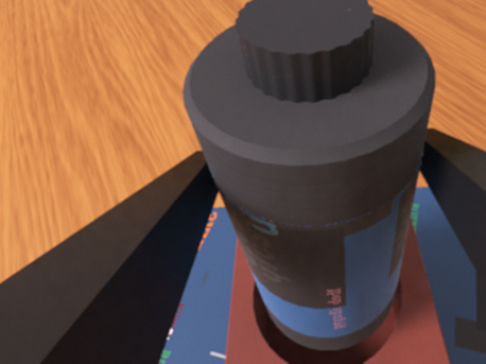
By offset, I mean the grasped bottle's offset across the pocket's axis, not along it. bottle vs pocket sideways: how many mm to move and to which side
1.4 mm, left
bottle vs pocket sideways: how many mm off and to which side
1.4 mm, right
